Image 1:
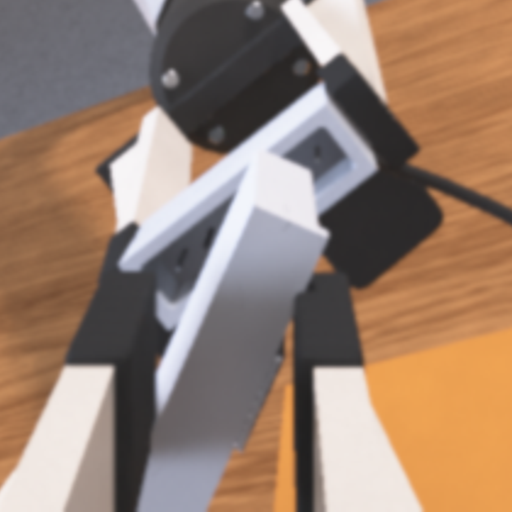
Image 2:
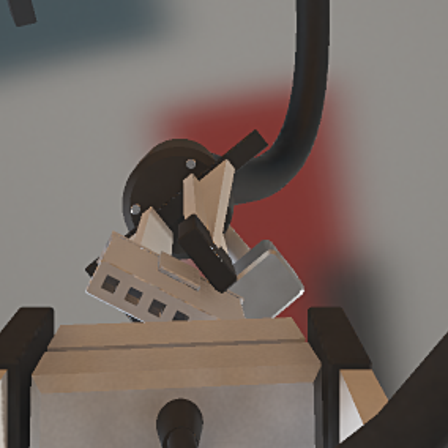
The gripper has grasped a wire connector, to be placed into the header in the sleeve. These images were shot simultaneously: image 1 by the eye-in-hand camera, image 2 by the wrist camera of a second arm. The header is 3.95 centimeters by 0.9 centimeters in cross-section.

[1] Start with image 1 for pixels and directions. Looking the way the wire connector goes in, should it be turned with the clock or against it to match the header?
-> With it
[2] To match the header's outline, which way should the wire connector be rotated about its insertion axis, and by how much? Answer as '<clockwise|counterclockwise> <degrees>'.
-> clockwise 27.8
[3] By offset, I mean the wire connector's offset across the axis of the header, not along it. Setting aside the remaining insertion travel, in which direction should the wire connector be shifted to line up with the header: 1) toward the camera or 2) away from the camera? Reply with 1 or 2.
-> 1
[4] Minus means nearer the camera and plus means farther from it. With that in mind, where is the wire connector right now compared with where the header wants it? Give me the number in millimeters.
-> +2 mm
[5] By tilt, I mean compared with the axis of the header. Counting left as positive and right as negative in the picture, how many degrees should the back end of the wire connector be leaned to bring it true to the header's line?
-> 3.0°
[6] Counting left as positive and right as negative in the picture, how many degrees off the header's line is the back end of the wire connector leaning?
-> -3.0°
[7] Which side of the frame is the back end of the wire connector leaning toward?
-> Right
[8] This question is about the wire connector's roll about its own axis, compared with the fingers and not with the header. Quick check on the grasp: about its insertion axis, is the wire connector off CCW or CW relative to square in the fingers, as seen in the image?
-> CW
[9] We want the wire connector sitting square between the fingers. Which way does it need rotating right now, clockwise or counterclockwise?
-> It needs rotating counterclockwise, by 23.7°.
